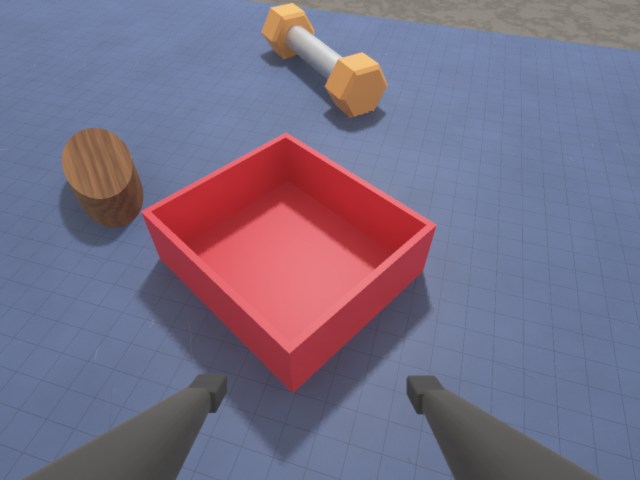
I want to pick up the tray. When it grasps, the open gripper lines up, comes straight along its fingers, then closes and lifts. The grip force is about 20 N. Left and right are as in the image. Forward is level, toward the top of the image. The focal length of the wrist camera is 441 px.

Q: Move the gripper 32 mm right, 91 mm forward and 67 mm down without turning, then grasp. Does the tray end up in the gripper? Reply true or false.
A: true
